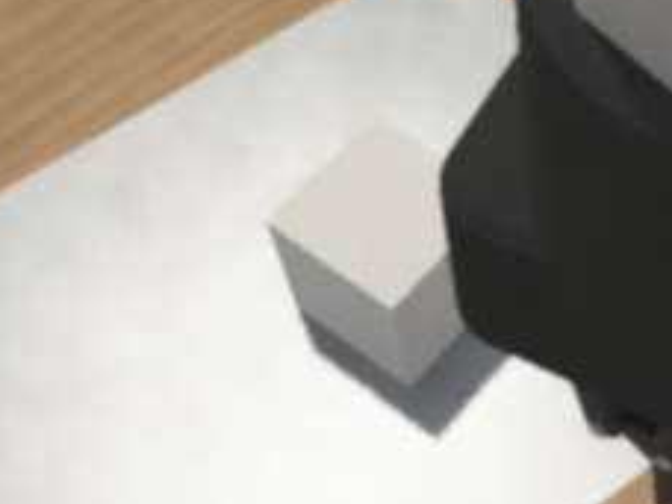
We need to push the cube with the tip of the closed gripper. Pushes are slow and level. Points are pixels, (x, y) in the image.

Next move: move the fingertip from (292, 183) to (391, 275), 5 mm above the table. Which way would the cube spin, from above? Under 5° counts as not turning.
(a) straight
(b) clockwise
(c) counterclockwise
a
